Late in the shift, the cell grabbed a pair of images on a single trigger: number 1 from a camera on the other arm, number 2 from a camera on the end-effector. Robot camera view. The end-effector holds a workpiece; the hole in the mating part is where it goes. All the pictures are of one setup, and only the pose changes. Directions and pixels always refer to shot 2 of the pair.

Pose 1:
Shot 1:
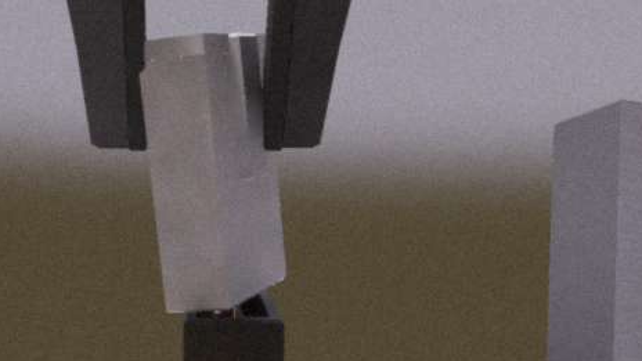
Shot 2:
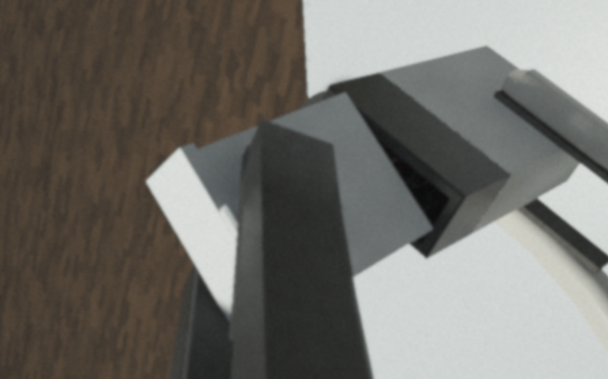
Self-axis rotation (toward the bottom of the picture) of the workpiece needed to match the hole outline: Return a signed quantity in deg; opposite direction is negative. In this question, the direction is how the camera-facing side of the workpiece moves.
-22

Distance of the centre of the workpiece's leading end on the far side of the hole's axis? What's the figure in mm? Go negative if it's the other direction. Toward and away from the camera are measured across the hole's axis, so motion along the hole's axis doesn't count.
-0.1

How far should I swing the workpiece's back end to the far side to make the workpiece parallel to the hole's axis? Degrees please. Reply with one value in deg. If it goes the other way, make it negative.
-5

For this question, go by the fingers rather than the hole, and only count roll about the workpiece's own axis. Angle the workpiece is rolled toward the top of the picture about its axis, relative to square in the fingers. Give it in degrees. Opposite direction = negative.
-22
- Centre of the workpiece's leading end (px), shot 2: [371, 172]

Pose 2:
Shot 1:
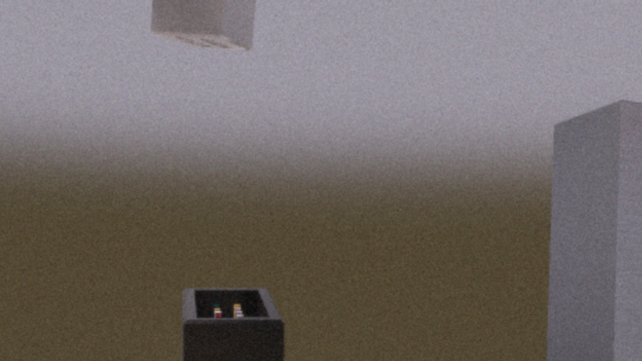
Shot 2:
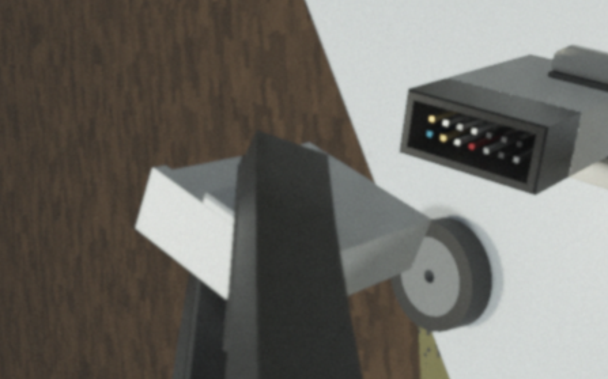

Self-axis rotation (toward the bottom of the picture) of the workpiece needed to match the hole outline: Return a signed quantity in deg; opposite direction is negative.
-12

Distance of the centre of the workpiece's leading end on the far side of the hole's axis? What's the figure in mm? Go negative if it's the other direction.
1.6

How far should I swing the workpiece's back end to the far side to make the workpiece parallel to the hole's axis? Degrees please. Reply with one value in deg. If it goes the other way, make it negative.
2

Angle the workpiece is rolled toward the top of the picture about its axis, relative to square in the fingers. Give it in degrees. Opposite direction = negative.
10
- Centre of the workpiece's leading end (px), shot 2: [360, 203]

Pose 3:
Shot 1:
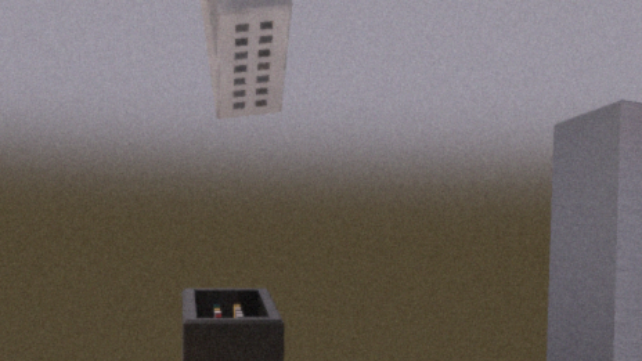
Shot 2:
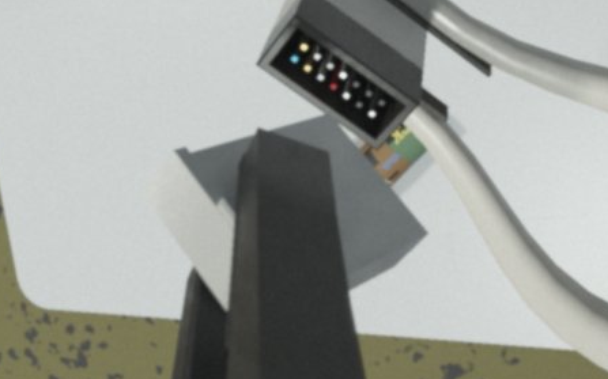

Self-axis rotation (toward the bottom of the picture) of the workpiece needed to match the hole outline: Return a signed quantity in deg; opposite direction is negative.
0

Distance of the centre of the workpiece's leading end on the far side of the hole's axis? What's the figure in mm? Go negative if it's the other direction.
1.0

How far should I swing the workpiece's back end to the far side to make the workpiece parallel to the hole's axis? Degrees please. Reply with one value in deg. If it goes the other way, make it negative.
8

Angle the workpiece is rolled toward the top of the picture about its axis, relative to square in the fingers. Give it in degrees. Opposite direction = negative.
-12
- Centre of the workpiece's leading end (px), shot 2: [362, 188]
